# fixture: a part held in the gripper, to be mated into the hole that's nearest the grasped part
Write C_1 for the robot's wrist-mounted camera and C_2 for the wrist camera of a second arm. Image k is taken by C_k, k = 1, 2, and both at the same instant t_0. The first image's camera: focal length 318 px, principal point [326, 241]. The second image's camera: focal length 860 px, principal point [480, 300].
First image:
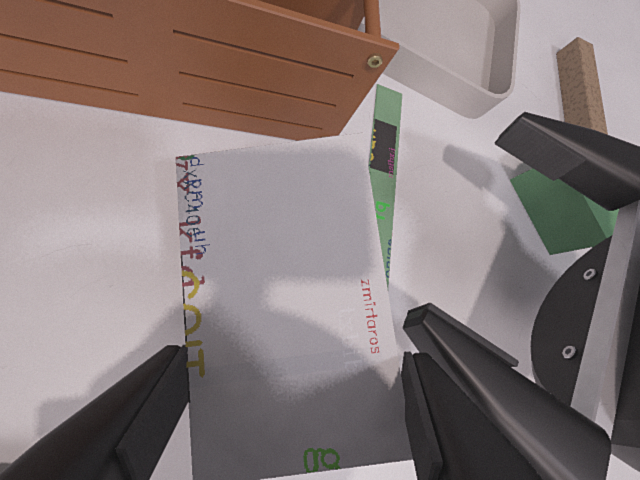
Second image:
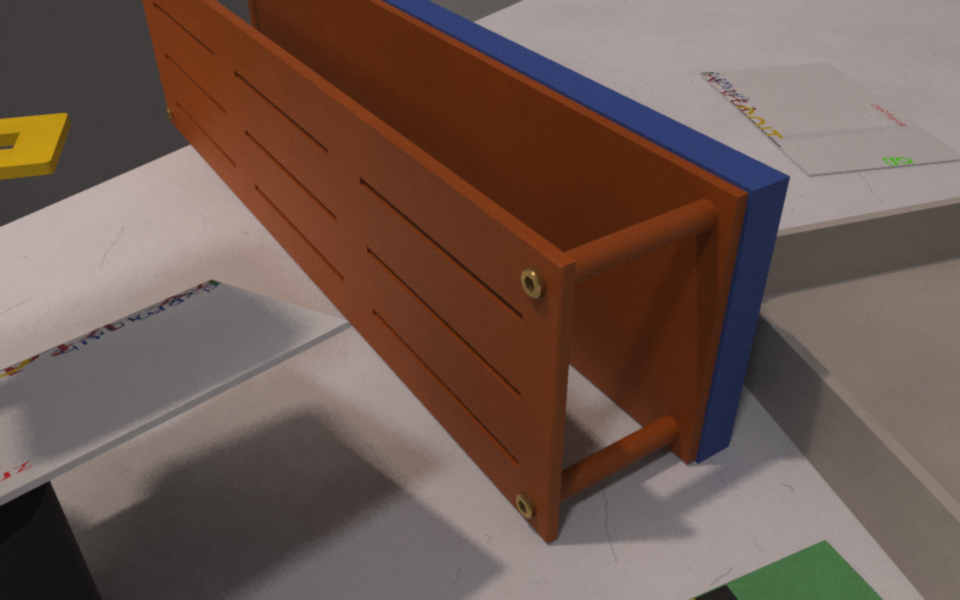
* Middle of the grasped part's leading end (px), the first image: [269, 144]
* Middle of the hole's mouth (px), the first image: [271, 56]
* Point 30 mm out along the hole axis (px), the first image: [269, 144]
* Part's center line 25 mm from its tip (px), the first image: [278, 229]
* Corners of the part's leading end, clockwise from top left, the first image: [180, 155], [358, 132], [357, 134], [181, 157]
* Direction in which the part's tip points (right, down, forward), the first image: [-0.13, -0.98, 0.16]
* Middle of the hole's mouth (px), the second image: [431, 241]
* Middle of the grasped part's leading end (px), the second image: [271, 299]
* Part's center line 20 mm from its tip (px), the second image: [153, 353]
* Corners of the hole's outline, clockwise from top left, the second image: [360, 177], [520, 313], [520, 322], [361, 185]
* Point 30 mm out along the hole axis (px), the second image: [270, 297]
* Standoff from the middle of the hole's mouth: 29.9 mm
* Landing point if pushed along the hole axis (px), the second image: [431, 243]
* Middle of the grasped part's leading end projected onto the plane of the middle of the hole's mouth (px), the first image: [271, 57]

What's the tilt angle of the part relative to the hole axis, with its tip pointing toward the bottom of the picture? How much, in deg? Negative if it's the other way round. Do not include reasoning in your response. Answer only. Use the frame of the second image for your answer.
-5

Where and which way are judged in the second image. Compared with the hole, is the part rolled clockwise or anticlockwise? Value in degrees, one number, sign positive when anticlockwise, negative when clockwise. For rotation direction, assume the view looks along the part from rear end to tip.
21

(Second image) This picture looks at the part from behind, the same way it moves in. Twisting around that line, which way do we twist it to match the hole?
Clockwise.

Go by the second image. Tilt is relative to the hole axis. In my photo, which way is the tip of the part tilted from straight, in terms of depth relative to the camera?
Away from the camera

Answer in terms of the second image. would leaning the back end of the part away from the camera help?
yes

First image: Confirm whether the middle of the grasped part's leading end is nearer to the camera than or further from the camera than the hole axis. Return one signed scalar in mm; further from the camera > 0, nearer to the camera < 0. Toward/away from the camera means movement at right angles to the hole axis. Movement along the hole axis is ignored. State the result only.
0.3

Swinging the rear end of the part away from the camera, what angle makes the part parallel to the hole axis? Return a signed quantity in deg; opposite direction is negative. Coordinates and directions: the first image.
-3
